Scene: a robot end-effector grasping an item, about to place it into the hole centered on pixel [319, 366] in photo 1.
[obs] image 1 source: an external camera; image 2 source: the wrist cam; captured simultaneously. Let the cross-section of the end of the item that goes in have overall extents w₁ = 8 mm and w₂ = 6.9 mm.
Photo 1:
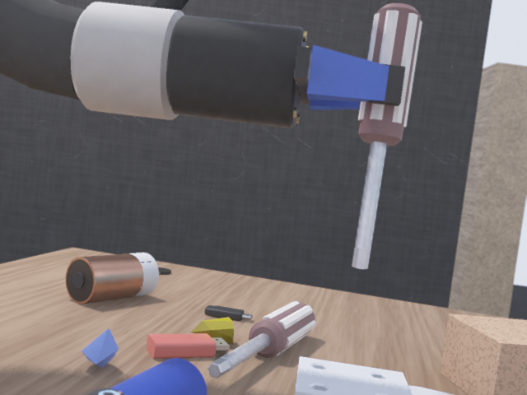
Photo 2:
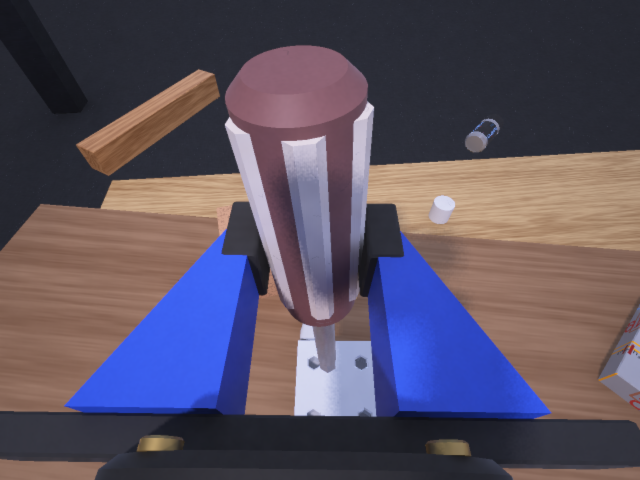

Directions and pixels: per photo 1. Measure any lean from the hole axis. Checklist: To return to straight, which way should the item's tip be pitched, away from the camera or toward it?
The tip should be pitched 4° away from the camera.

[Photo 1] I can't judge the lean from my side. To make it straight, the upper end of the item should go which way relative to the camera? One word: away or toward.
toward

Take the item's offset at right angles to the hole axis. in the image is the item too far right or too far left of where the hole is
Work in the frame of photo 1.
too far right

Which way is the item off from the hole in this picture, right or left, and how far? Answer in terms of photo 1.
Right, 13.5 mm

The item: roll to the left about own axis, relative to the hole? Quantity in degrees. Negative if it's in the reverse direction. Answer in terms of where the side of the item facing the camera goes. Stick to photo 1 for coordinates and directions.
0

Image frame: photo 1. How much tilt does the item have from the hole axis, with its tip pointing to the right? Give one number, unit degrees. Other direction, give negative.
-1

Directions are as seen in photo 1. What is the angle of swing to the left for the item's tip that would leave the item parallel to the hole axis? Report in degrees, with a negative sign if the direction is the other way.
-1

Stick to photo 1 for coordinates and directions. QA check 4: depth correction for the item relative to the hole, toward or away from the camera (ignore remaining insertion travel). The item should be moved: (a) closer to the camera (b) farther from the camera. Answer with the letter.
b

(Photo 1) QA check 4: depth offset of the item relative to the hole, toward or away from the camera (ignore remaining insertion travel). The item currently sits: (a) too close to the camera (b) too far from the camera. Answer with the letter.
a

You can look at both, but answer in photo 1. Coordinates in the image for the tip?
[359, 268]

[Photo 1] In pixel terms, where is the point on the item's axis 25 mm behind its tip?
[367, 219]

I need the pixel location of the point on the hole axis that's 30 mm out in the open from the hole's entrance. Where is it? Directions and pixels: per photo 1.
[327, 310]

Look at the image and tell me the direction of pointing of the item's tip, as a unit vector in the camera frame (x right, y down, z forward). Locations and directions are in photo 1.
[-0.15, 0.99, -0.01]

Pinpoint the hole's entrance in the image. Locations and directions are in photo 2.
[313, 416]

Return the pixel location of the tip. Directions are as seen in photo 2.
[327, 364]

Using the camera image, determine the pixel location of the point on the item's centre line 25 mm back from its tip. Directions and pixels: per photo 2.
[325, 344]

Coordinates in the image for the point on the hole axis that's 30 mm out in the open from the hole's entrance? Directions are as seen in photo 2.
[312, 406]

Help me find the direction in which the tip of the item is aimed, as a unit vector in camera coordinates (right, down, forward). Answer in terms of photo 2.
[0.06, 0.62, 0.78]

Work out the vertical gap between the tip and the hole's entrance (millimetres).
55.3

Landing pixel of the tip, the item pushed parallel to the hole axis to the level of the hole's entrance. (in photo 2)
[325, 392]

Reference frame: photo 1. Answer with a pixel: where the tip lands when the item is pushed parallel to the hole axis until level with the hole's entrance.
[345, 374]

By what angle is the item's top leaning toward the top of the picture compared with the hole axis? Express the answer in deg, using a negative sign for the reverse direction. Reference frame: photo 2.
+1
